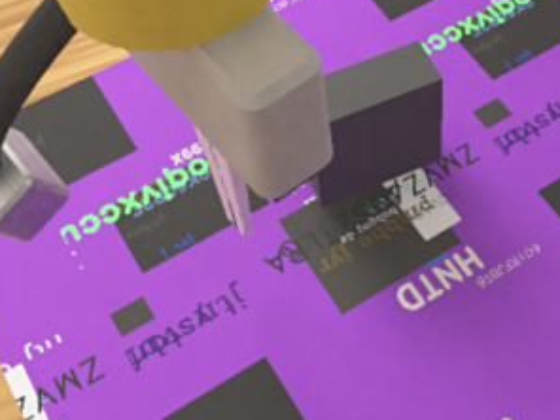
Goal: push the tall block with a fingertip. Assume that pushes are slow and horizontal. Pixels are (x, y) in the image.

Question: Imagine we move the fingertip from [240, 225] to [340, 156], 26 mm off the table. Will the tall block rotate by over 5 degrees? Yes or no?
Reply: No
